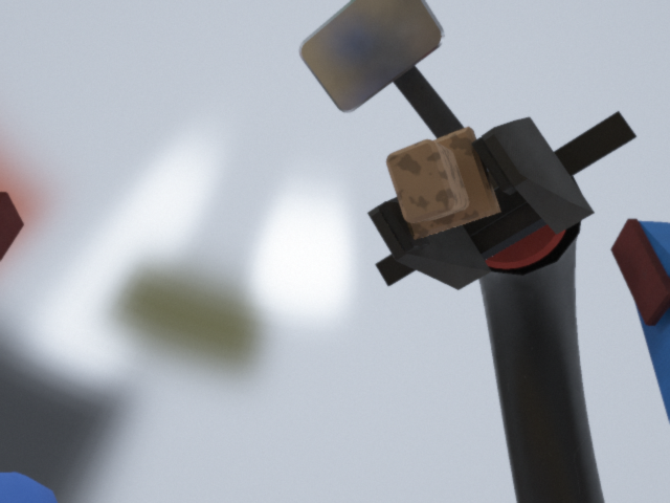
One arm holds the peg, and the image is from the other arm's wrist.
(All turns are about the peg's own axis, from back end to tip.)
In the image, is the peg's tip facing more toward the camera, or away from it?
toward
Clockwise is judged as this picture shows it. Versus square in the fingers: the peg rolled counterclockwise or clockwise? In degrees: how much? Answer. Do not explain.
clockwise, 14°
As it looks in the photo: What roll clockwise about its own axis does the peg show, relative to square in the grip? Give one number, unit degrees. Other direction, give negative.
+14
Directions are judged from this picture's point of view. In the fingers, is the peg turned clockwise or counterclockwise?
clockwise
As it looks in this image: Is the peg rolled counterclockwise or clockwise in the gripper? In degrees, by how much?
clockwise, 14°
